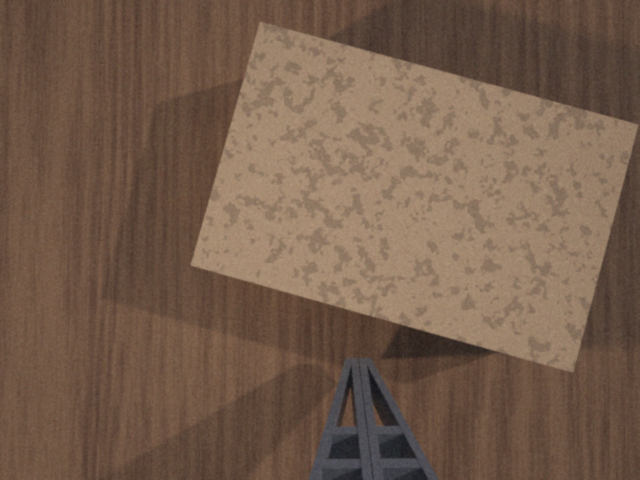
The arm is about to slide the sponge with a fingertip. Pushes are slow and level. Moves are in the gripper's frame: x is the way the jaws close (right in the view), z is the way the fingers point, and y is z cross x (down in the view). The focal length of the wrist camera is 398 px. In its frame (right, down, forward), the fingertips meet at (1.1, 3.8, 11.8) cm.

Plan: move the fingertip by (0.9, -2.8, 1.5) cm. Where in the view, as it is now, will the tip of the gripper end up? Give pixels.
(387, 261)

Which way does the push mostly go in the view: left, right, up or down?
up

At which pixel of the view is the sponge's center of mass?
(403, 201)

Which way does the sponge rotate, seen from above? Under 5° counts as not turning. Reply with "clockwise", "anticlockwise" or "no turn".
no turn
